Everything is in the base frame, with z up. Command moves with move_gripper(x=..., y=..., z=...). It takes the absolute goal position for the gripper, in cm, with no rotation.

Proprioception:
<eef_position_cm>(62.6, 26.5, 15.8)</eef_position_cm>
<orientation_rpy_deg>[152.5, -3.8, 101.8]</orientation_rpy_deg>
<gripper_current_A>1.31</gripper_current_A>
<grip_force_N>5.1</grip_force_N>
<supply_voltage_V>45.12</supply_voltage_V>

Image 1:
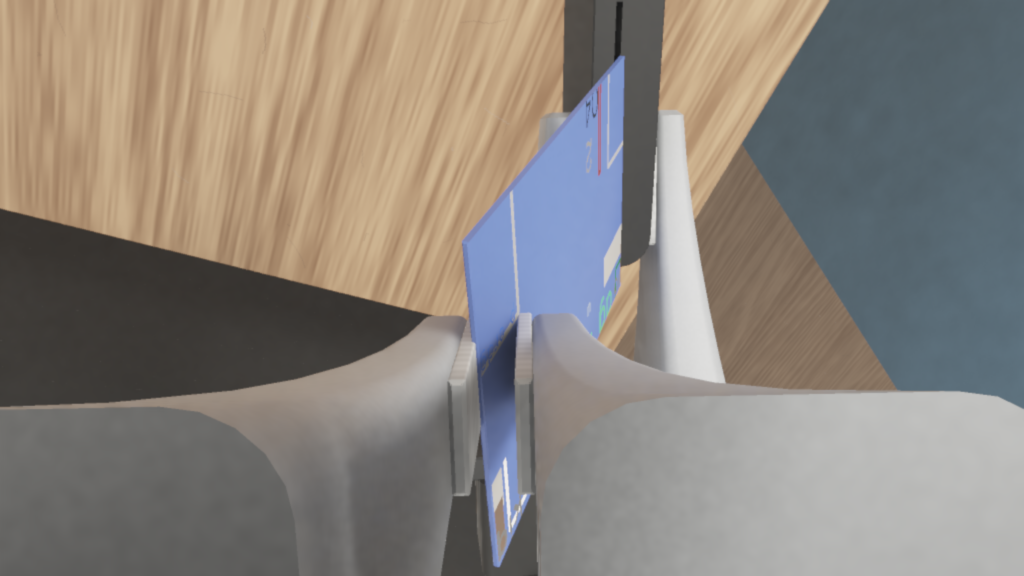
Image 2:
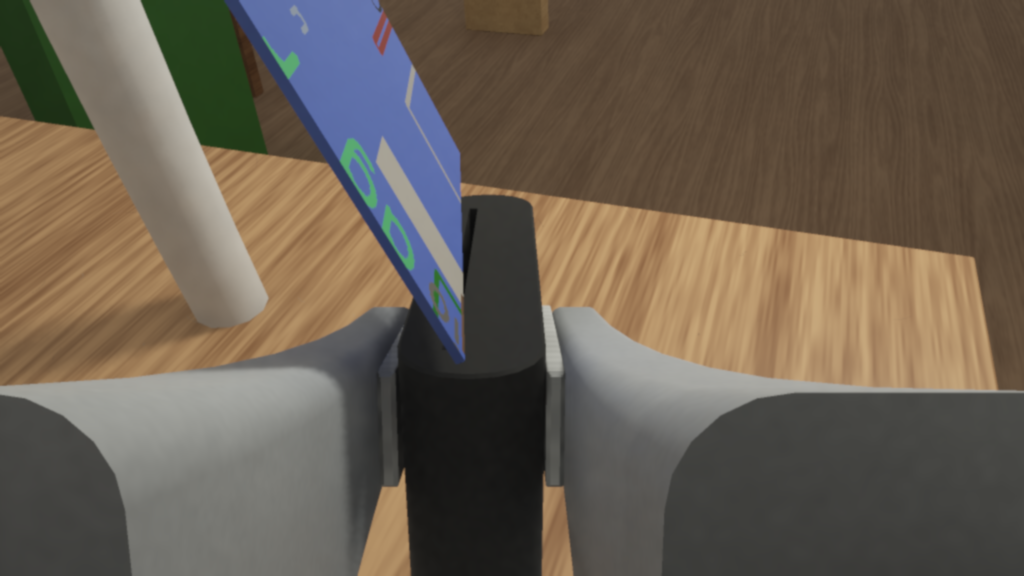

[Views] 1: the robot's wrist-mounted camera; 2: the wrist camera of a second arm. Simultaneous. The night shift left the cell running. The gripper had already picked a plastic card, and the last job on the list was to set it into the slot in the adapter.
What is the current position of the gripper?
(62.6, 26.5, 15.8)
